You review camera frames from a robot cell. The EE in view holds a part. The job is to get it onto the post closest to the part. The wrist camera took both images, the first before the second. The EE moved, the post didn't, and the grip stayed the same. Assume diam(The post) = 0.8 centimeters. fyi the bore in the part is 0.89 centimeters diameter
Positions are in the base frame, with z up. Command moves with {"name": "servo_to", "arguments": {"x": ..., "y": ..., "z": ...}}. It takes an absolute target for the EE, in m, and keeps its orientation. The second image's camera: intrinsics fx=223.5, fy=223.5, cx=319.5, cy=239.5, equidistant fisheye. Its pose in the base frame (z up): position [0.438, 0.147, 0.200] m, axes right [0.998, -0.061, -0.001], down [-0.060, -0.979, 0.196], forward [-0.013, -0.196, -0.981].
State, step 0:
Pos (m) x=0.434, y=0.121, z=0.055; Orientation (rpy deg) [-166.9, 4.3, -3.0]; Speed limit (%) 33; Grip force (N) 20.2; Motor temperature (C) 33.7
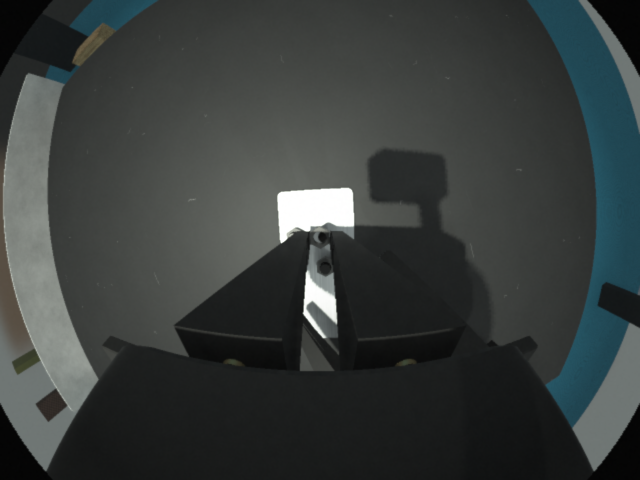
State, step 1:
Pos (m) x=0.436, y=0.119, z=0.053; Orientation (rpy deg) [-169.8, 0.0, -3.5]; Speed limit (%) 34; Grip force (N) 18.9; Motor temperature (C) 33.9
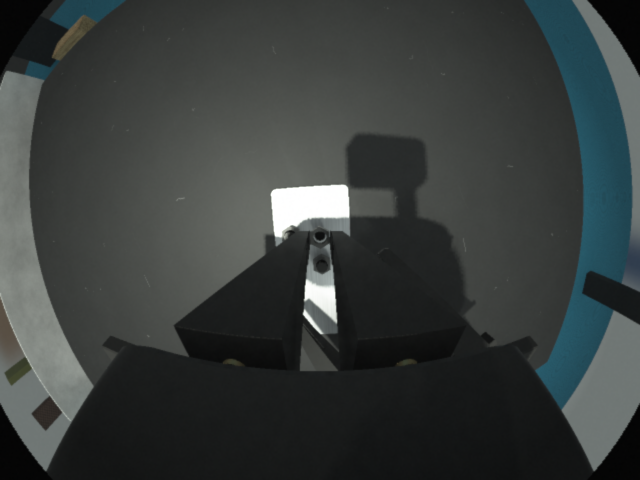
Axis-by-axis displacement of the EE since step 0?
x=0.002, y=-0.002, z=-0.002
